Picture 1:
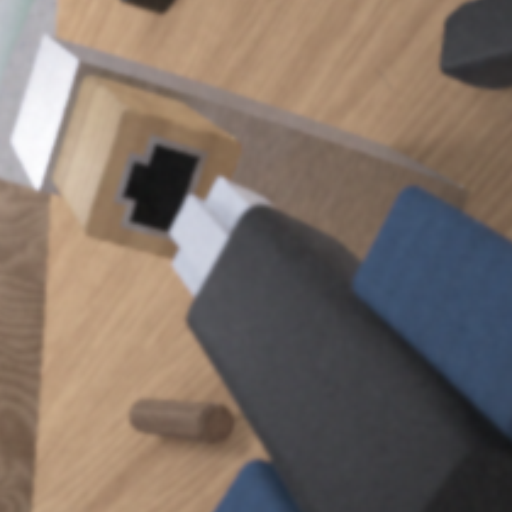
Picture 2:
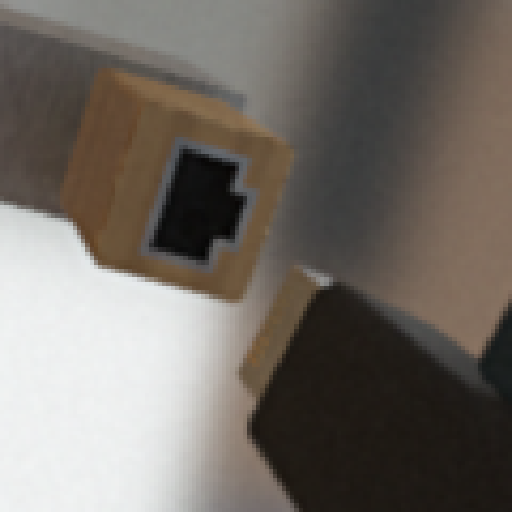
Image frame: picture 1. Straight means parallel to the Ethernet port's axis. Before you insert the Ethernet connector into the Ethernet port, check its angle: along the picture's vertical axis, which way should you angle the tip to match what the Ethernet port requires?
Down
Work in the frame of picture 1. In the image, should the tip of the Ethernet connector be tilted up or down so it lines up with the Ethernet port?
down
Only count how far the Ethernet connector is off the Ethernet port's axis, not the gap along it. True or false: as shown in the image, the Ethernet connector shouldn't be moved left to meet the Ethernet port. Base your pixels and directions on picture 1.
True
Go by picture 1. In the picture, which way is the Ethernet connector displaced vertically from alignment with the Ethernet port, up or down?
Up
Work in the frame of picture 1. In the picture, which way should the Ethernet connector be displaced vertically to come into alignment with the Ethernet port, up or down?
Down
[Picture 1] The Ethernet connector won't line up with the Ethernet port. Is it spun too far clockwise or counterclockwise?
It's spun 8.0° too far clockwise.
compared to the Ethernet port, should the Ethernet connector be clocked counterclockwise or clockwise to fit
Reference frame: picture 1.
counterclockwise
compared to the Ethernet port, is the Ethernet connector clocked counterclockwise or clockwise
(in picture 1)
clockwise
